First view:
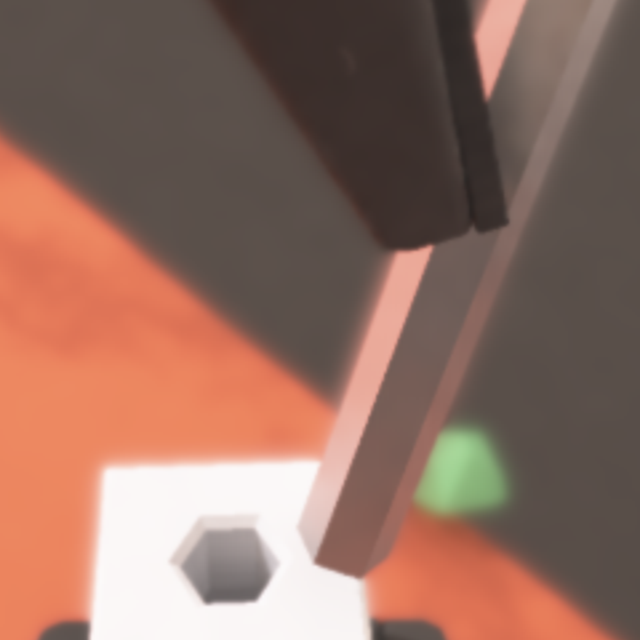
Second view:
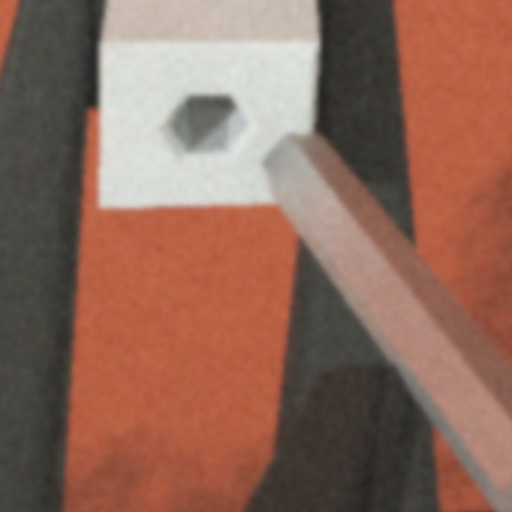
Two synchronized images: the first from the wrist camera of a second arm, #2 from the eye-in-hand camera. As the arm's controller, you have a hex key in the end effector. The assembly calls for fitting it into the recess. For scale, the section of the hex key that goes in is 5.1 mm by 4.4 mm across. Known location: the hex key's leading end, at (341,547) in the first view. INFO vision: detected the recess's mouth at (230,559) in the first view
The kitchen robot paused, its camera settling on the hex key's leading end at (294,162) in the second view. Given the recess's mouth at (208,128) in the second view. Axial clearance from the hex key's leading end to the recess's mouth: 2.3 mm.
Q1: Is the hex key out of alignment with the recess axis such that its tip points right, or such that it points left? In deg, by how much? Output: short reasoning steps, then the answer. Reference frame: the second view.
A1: Tip at (294,162)
30 mm back along its center line: (471,394)
If it were straight, that would be at (310,500)
The difference has a component of 162.5 px right
At about 19.2 px/mm, that's 162.5 / 19.2 = 8.5 mm
Its back end leans asin(8.5 / 30) = 16° that way, so its tip points left
So: left, 16°
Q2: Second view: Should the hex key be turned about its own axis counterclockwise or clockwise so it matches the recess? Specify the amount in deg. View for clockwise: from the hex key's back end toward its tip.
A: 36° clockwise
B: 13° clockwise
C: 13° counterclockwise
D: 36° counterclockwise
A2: C
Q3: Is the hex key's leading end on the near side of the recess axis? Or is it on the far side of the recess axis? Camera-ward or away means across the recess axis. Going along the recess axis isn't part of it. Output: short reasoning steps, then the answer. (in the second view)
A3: The second view: tip at (294,162), recess at (208,128)
The first view: tip at (341,547), recess at (230,559)
Let g be the gap along the axis, d the offset away from the second view's camera, and s the offset to the right in the second view
s ≈ 5.7 mm
In the second view it looks 2.3 mm out along the axis: 0.56 g + 0.83 d - 0.03 s = 2.3
In the first view it looks 0.2 mm out along the axis: 0.58 g - 0.81 d + 0.01 s = 0.2
Solving: g = 2.3 mm, d = 1.4 mm
So: far side
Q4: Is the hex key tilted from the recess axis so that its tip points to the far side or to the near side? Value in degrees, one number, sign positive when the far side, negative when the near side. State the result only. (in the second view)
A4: 9
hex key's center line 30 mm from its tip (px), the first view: (540,31)
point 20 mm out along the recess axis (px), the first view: (217,287)
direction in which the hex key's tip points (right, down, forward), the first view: [-0.27, 0.85, 0.44]
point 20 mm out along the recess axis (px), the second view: (202,327)
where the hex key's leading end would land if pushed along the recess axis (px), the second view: (293,142)
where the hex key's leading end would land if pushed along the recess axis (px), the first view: (340,574)
